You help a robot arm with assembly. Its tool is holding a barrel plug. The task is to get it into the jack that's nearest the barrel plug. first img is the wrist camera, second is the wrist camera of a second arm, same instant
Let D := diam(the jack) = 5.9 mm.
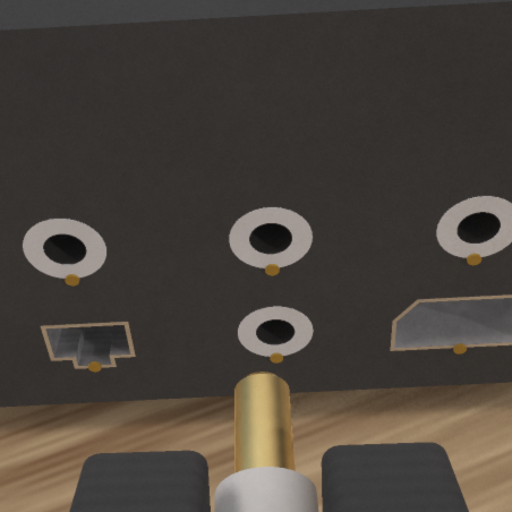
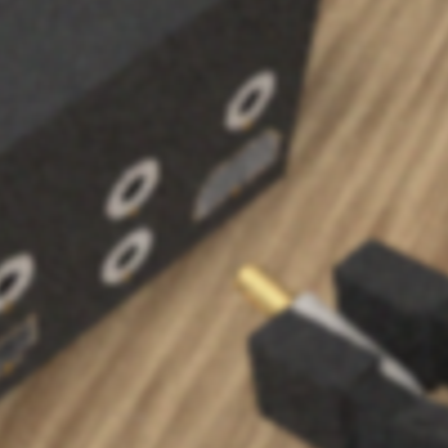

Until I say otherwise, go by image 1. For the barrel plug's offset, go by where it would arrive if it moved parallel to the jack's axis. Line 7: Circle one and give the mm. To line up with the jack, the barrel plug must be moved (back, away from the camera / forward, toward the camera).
Back, away from the camera, 5.7 mm

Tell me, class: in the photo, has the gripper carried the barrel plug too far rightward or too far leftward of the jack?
It has carried it too far leftward.
